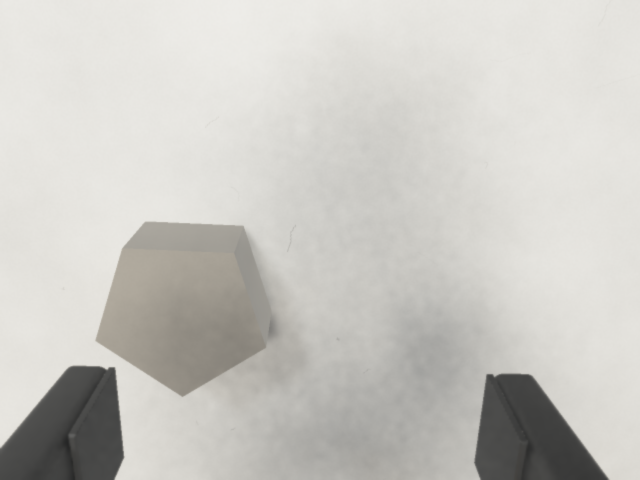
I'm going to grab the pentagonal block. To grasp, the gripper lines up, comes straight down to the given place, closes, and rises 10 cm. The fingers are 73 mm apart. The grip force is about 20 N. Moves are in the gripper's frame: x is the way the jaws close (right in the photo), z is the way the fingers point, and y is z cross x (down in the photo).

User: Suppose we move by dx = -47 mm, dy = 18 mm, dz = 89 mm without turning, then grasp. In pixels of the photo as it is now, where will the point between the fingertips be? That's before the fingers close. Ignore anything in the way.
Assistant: (170, 301)

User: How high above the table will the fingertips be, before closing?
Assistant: 39 mm

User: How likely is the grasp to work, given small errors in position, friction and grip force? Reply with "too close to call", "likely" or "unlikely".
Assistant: unlikely
